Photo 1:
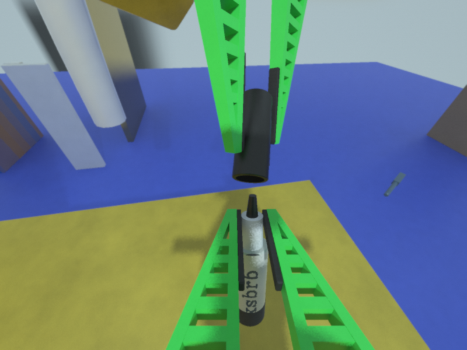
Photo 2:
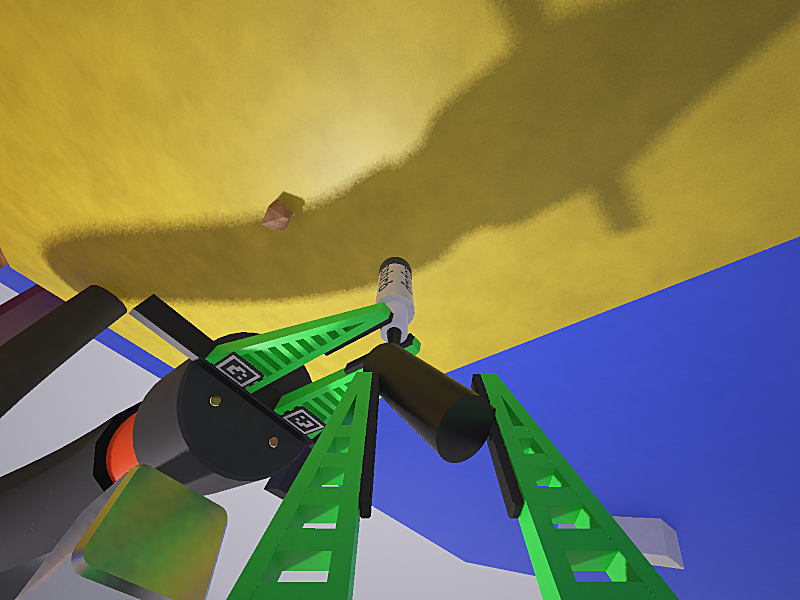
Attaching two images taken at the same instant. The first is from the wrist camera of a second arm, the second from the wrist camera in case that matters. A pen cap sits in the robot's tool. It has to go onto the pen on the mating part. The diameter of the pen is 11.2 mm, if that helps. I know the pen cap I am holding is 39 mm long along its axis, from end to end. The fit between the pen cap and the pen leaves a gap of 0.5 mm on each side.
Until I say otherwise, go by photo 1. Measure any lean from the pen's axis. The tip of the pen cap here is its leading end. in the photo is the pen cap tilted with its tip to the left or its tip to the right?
left

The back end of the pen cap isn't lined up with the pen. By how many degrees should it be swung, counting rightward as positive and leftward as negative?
-2°

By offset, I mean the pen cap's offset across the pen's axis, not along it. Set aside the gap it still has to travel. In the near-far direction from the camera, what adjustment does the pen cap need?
Move it farther from the camera.

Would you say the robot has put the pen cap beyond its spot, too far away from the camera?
No

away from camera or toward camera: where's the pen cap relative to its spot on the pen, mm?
toward camera, 2.4 mm

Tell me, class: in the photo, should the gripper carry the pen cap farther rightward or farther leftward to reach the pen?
It should carry it farther rightward.

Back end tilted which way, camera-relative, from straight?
Away from the camera.
